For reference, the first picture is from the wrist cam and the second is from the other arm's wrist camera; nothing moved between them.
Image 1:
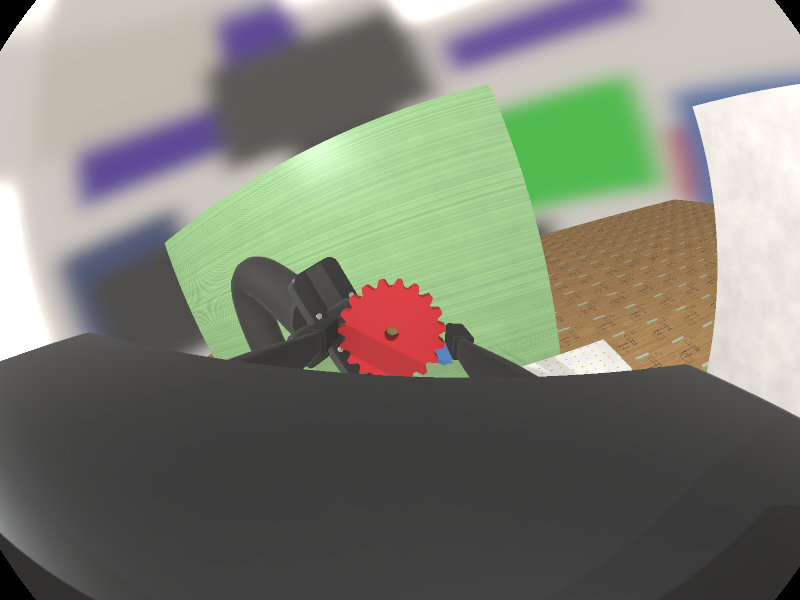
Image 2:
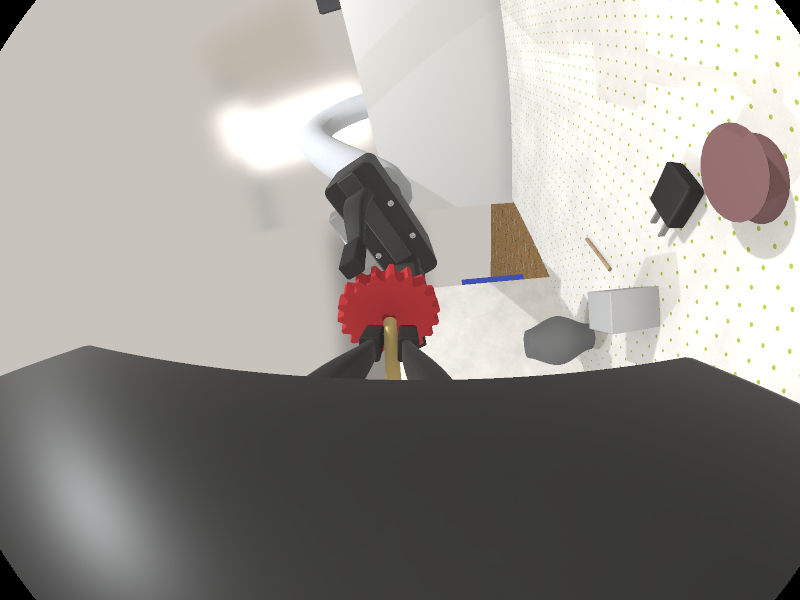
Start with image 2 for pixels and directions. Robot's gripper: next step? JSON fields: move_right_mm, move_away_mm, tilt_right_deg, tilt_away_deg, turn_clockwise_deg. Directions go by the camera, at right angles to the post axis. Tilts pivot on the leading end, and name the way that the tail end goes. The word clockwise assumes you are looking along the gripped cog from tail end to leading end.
{"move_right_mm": 0.4, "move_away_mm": -0.4, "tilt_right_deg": 0, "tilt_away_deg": 0, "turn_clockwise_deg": 0}
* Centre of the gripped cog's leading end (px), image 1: [392, 329]
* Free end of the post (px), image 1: [392, 329]
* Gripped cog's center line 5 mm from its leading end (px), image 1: [391, 332]
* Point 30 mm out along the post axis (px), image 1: [388, 346]
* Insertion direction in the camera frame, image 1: [0.01, -0.14, 0.99]
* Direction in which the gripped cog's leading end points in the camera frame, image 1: [0.01, -0.14, 0.99]
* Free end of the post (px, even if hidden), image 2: [389, 320]
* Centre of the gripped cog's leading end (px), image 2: [388, 318]
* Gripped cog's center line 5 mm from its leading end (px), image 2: [388, 312]
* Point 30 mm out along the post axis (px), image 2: [387, 286]
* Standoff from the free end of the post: 2 mm
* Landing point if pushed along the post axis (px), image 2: [388, 321]
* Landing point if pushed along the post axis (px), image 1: [392, 328]
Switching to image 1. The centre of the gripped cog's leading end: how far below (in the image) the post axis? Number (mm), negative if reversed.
-1
